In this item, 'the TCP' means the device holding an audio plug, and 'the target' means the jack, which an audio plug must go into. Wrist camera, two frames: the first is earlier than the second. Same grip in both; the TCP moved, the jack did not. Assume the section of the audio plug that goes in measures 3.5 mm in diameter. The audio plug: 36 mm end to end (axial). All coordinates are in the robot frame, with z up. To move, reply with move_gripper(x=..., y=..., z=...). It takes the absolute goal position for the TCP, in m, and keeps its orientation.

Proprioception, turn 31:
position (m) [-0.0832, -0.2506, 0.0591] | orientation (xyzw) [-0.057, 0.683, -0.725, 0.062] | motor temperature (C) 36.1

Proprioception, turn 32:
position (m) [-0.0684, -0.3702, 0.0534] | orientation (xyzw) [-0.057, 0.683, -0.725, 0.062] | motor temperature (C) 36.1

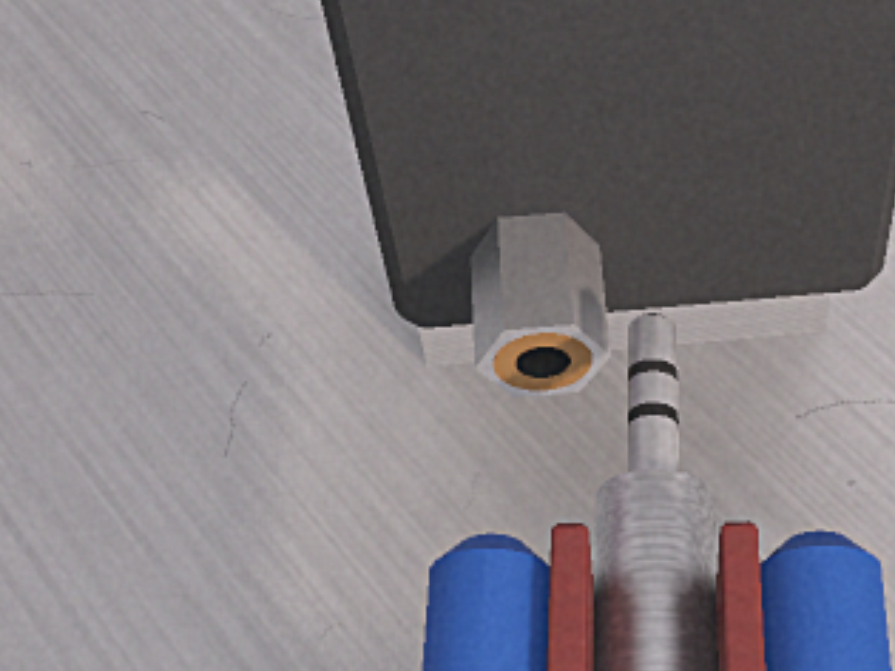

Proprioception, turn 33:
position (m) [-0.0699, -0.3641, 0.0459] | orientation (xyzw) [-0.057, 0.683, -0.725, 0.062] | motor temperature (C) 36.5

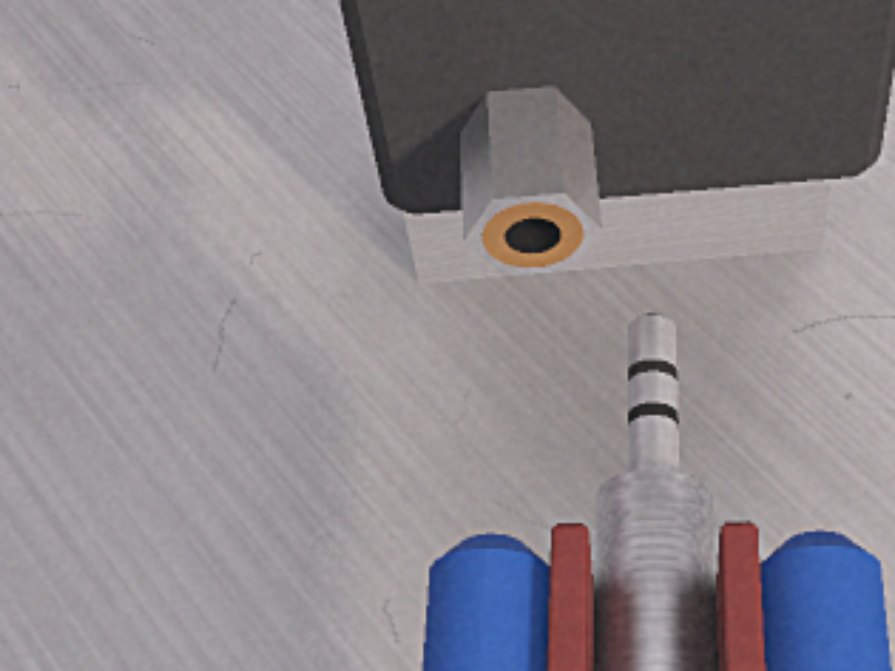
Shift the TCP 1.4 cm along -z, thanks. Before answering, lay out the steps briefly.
Now at [-0.0699, -0.3641, 0.0459]
Move by [0.0000, 0.0000, -0.0140]
x: -0.0699 + 0.0000 = -0.0699
y: -0.3641 + 0.0000 = -0.3641
z: 0.0459 - 0.0140 = 0.0319
Final answer: move_gripper(x=-0.0699, y=-0.3641, z=0.0319)
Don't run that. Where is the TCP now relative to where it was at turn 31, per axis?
[0.0133, -0.1135, -0.0132]
